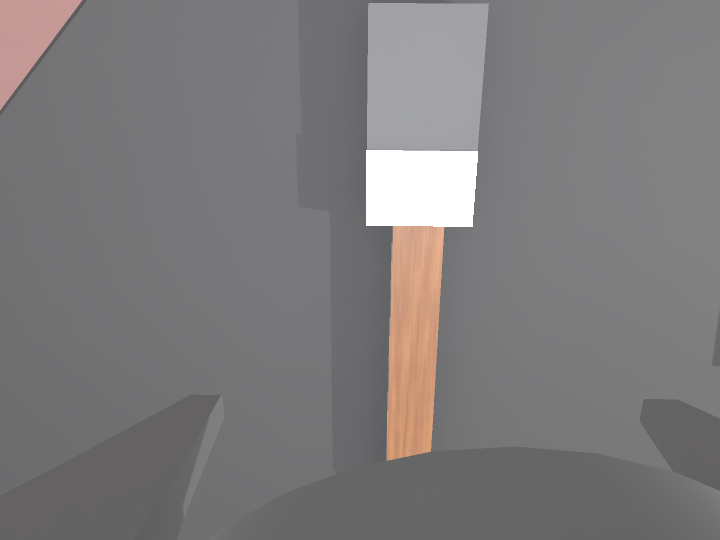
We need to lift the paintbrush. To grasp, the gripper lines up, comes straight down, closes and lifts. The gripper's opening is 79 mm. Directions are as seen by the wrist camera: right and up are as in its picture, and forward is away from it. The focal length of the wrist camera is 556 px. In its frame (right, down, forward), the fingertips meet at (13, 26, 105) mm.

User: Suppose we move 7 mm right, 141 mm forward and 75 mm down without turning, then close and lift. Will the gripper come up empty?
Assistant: Yes.
